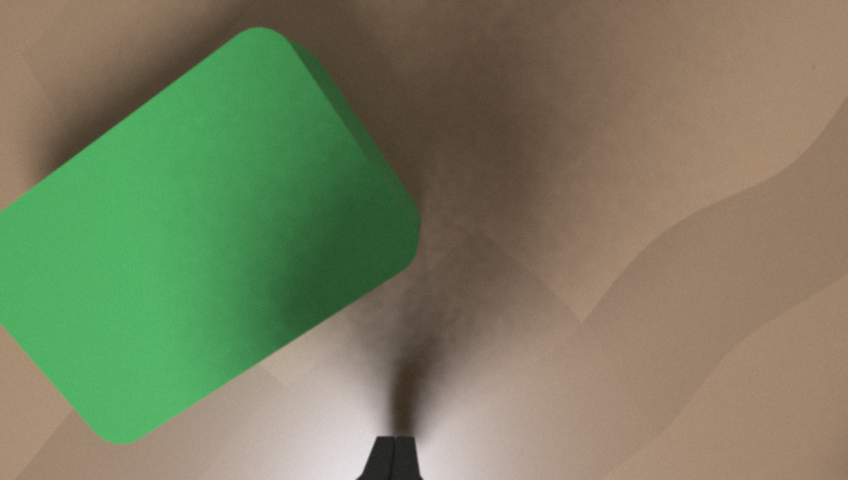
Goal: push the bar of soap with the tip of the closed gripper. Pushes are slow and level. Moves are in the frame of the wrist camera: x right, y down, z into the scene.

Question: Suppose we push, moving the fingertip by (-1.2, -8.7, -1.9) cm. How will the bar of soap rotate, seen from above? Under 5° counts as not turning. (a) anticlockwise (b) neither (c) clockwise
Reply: a

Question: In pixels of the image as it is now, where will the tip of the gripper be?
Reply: (340, 141)

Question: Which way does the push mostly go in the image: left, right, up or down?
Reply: up

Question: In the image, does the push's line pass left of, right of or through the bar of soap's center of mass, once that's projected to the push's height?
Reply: Right of it
